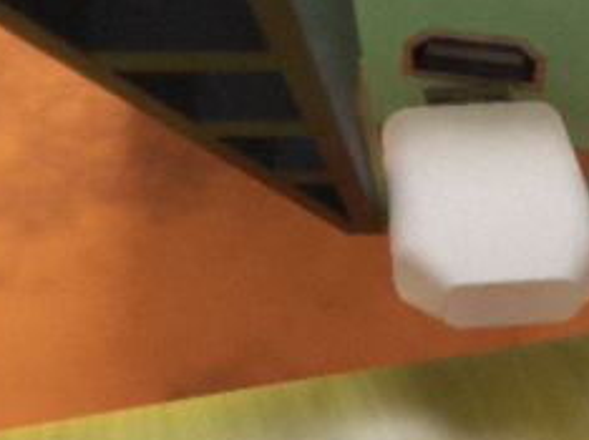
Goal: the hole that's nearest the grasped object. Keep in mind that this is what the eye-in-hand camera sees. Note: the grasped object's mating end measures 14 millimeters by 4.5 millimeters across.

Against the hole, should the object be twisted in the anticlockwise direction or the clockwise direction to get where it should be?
clockwise

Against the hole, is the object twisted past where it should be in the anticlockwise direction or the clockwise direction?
anticlockwise

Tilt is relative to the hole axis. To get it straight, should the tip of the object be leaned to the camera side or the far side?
Lean it 17.7° to the camera side.

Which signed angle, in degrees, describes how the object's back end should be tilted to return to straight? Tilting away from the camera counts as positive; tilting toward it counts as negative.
+17.7°

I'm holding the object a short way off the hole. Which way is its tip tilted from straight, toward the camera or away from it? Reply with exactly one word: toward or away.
away

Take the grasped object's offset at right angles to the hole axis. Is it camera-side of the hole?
No.

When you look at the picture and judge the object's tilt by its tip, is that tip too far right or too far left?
The tip is too far left.

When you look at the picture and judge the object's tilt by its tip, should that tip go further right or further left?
The tip should go further right.
